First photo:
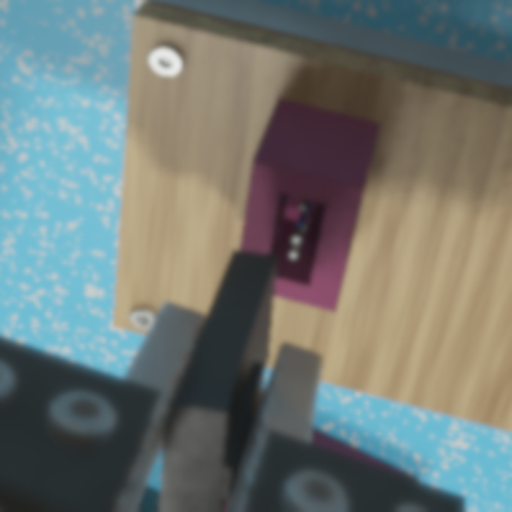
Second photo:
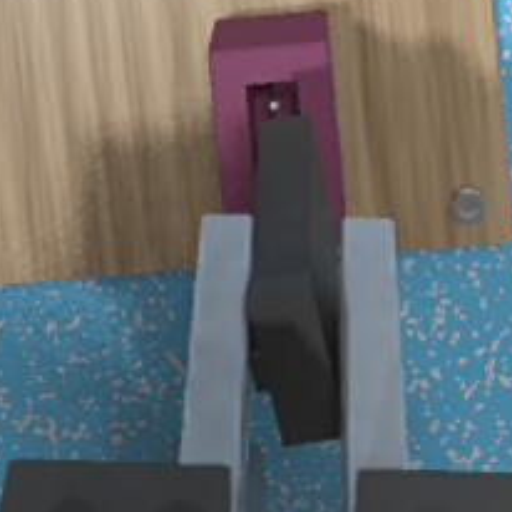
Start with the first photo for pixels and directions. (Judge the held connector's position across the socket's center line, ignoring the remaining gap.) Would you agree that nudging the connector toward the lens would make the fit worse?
No
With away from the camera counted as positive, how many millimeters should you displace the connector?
-1 mm
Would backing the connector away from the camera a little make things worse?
Yes
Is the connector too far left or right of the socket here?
left
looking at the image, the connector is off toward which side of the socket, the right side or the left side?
the left side
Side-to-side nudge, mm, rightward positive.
3 mm
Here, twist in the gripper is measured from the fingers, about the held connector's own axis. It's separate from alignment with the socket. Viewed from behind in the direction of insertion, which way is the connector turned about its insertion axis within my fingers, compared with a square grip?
Anticlockwise
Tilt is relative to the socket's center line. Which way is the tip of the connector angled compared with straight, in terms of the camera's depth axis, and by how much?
Away from the camera, 13°
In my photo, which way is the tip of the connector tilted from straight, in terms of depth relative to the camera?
Away from the camera
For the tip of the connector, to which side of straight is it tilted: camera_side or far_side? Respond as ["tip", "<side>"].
["tip", "far_side"]
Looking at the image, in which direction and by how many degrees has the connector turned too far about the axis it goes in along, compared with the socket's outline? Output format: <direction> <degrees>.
counterclockwise 6
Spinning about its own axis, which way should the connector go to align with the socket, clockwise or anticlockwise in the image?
It should go clockwise.
